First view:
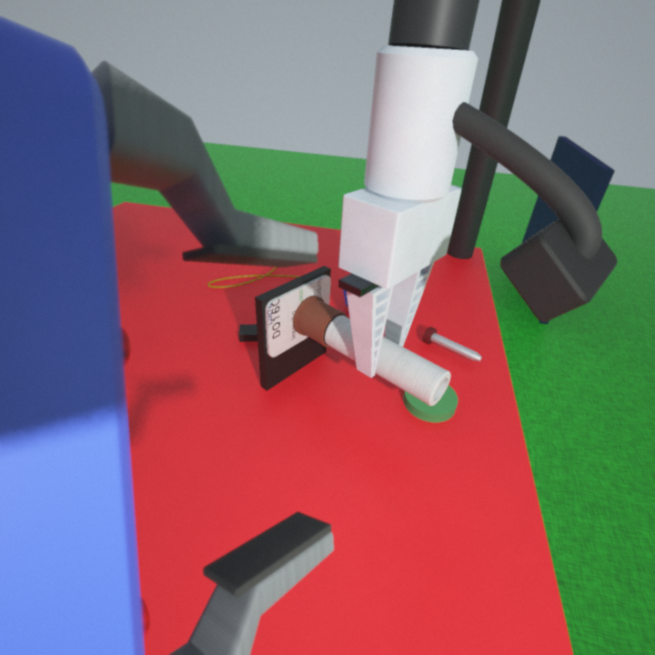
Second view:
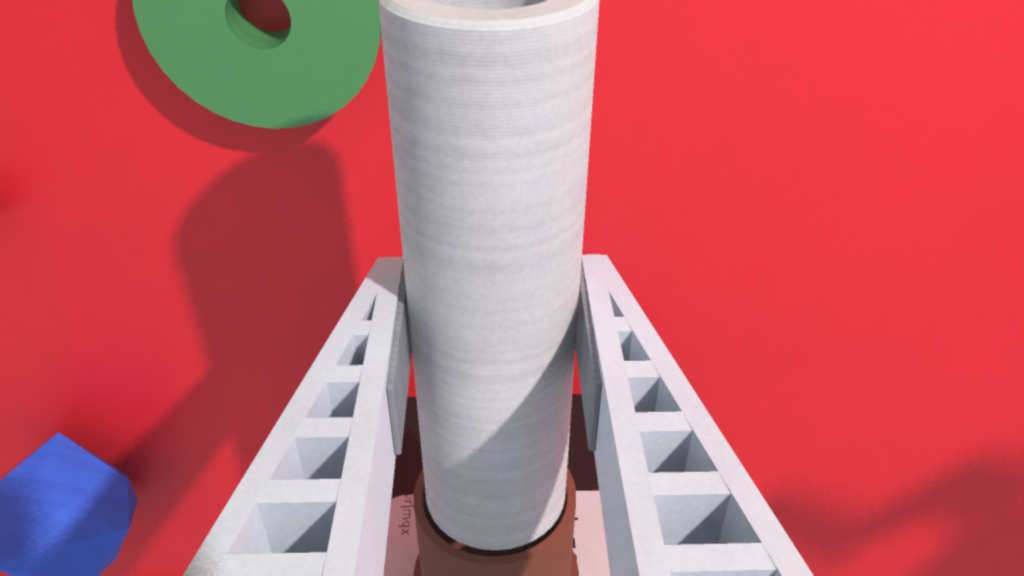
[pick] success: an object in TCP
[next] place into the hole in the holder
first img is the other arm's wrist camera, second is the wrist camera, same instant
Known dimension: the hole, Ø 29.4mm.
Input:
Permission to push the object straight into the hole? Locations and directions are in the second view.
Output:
Yes. It's lined up and straight, so guide it straight in.
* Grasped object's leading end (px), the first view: (336, 330)
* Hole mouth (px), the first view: (335, 330)
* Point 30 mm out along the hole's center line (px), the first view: (363, 345)
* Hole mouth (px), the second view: (495, 493)
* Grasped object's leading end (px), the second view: (495, 489)
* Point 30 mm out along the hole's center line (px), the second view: (493, 386)
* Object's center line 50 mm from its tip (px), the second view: (493, 294)
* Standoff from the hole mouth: 1.2 mm
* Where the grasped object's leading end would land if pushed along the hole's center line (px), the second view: (495, 493)
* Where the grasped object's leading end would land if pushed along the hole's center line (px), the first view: (335, 329)
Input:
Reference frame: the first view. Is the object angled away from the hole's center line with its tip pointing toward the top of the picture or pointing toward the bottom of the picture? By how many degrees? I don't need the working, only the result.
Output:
0°
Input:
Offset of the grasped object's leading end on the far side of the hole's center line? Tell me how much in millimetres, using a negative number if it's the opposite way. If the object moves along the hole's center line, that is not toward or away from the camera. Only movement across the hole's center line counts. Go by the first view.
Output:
-0.2
